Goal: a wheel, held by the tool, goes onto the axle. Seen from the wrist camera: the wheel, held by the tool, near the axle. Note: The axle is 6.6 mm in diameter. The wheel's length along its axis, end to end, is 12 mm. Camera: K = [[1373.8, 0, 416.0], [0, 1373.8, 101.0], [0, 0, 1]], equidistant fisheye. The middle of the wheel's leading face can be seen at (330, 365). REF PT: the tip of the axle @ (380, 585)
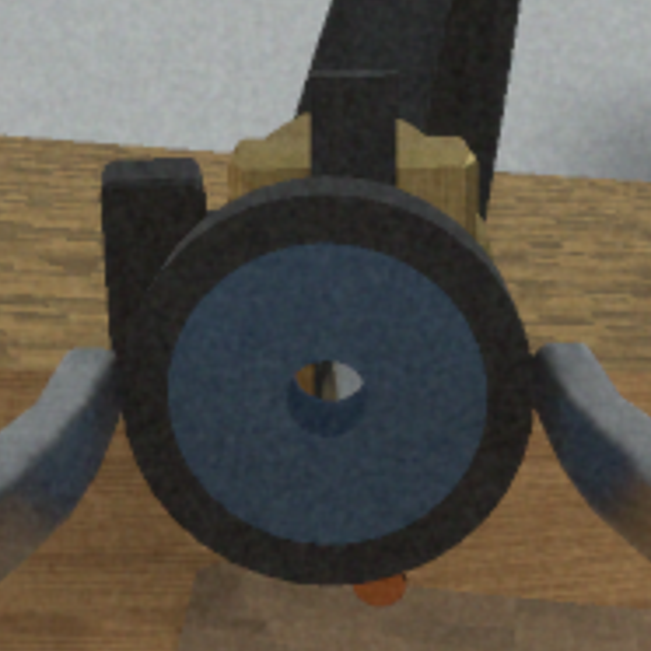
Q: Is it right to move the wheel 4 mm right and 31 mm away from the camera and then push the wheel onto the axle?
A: No. Tilt the wheel's rear end 2 deg right, pivoting on its leading end. Then make that move, and push it straight on.

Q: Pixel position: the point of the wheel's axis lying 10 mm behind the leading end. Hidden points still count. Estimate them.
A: (327, 394)

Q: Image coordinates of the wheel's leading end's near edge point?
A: (317, 175)

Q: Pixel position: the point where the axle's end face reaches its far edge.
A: (381, 605)

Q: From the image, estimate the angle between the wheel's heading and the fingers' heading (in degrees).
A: 2

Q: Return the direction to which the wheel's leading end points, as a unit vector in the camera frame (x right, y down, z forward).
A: [-0.03, -0.11, 0.99]

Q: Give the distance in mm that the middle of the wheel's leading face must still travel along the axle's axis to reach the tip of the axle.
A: 8 mm

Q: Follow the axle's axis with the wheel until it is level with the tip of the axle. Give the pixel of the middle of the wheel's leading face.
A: (329, 344)

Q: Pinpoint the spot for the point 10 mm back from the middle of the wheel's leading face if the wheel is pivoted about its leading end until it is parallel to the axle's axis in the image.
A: (330, 394)

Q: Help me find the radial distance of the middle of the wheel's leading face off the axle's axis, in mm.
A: 31
